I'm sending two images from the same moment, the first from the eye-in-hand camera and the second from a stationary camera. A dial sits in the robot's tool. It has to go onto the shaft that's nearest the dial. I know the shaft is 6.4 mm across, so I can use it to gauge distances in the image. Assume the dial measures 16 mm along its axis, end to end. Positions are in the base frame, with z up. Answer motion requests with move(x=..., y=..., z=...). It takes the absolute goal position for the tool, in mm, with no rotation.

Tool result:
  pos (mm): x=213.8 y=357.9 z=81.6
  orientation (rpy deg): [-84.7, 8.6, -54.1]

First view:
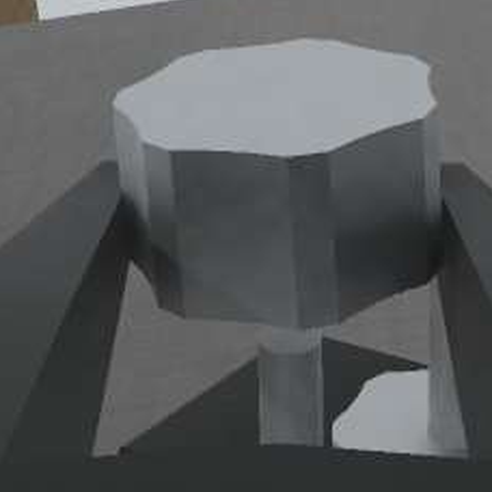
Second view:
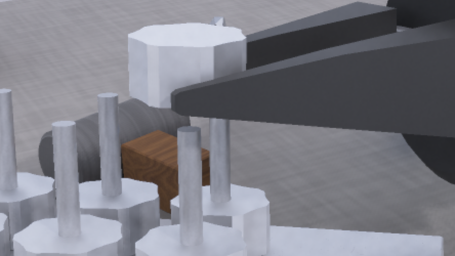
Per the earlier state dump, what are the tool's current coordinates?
x=213.8 y=357.9 z=81.6
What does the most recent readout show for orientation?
[-84.7, 8.6, -54.1]
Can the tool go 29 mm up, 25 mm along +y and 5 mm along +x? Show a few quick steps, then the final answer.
Now at x=213.8 y=357.9 z=81.6
Move by x=5.0 y=25.0 z=29.0
x: 213.8 + 5.0 = 218.8
y: 357.9 + 25.0 = 382.9
z: 81.6 + 29.0 = 110.6
Final answer: move(x=218.8, y=382.9, z=110.6)
